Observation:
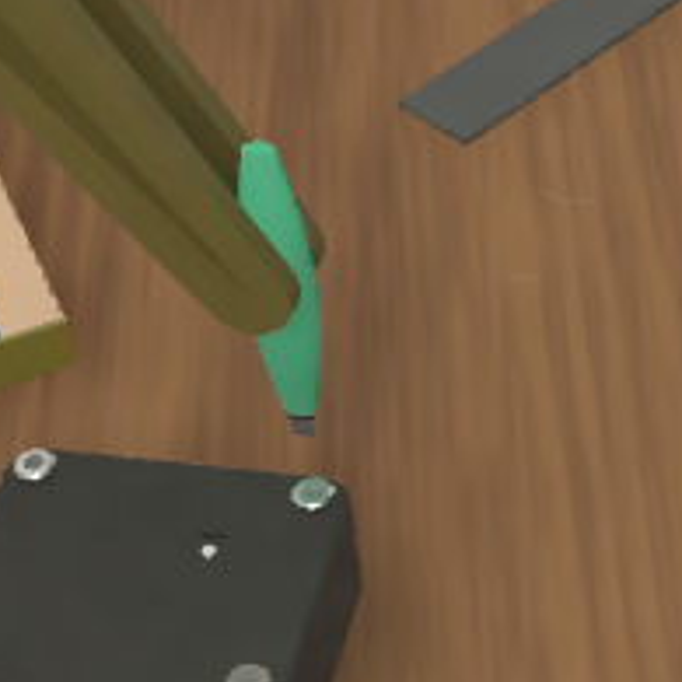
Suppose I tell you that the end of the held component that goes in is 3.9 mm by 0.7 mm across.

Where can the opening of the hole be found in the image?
(215, 534)

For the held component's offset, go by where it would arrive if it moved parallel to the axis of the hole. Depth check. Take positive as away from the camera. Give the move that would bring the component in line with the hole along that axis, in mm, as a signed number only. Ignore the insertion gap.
-17

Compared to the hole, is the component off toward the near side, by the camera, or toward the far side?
Toward the far side, 17 mm.

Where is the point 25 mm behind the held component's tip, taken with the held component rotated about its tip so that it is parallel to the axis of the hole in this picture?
(286, 316)

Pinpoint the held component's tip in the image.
(304, 434)

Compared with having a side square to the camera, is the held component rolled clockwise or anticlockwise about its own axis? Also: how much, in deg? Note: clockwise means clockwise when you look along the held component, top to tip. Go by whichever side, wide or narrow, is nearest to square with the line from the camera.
Can't tell exactly from this view: probably between 26° clockwise and 17° anticlockwise. I'd look again from closer, or from another side.

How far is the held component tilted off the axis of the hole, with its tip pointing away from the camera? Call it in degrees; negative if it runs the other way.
2

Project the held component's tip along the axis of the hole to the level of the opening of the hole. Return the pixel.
(304, 435)

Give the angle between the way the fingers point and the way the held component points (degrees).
36

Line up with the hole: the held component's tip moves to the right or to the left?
Left

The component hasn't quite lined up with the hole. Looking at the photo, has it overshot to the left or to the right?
It has overshot to the right.

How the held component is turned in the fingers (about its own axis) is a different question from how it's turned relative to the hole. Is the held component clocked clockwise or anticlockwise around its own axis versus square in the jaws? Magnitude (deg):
Unclear from this view: probably between 3° anticlockwise and 46° anticlockwise. I'd look again from closer, or from another side.

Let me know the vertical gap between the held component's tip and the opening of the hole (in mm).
0

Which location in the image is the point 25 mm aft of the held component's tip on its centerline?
(286, 321)

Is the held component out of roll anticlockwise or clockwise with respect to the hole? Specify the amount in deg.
Unclear from this view: probably between 14° clockwise and 28° anticlockwise. I'd look again from closer, or from another side.
